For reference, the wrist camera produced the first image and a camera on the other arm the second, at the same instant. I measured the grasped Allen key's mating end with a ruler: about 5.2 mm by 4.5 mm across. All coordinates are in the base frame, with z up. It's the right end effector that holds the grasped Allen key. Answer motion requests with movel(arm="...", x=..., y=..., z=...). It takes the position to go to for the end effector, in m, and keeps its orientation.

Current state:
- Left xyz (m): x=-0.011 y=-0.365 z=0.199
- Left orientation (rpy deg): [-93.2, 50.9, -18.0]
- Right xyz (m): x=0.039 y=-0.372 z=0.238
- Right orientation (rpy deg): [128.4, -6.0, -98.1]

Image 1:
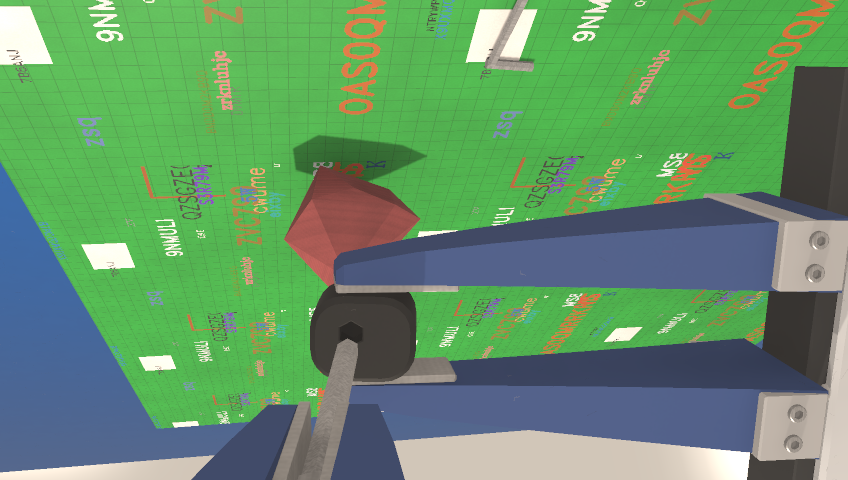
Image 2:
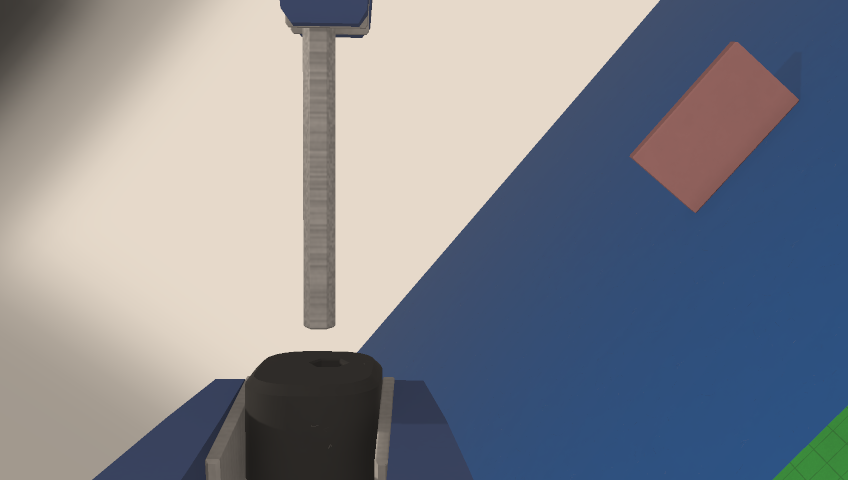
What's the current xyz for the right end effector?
x=0.039 y=-0.372 z=0.238
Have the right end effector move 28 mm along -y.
movel(arm="right", x=0.039, y=-0.400, z=0.238)
